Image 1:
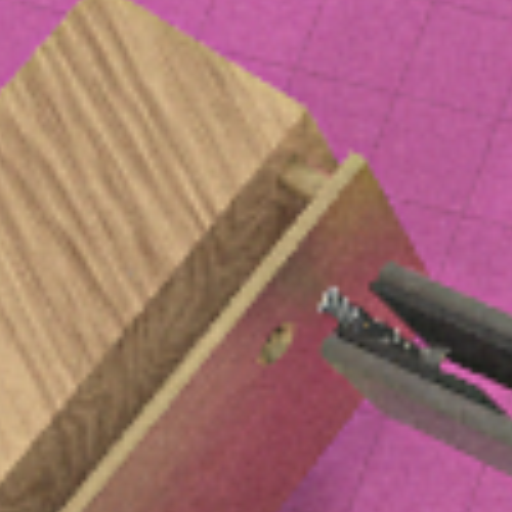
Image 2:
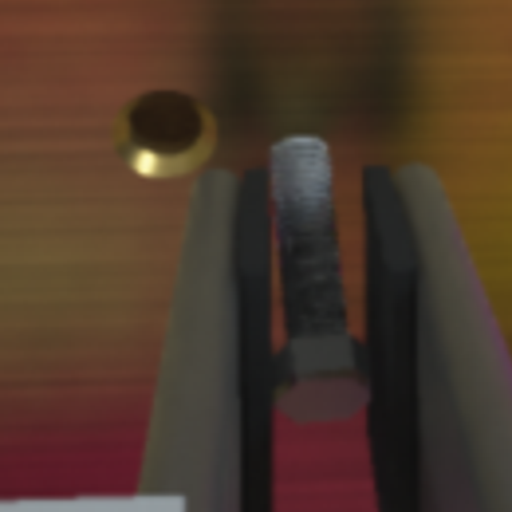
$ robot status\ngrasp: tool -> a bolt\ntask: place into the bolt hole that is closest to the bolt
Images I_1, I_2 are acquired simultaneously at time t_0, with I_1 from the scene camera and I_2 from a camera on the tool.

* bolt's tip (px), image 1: (324, 299)
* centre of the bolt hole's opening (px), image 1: (276, 343)
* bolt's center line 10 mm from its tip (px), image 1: (388, 339)
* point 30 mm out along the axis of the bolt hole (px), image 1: (456, 458)
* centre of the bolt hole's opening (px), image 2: (164, 133)
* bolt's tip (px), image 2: (298, 152)
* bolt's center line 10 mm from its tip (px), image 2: (312, 287)
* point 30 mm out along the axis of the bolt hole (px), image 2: (147, 454)
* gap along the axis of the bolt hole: 0.8 mm
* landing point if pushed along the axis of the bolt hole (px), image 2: (297, 145)
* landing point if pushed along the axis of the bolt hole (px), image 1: (319, 295)
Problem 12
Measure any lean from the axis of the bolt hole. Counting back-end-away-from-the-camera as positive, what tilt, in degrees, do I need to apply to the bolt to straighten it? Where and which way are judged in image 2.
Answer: -21.8 degrees
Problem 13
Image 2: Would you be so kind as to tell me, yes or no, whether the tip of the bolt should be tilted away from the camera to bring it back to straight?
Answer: Yes
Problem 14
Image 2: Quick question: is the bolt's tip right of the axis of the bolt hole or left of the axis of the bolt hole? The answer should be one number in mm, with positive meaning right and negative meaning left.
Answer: 8.7
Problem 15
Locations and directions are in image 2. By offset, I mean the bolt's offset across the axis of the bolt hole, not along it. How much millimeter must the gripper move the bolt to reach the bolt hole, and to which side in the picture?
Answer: 8.7 mm to the left
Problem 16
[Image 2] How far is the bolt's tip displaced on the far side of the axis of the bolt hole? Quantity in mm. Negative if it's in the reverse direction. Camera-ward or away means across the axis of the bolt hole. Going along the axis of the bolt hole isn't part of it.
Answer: 0.9
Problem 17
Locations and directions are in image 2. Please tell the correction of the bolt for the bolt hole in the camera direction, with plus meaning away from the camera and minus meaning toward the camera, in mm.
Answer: -0.9 mm
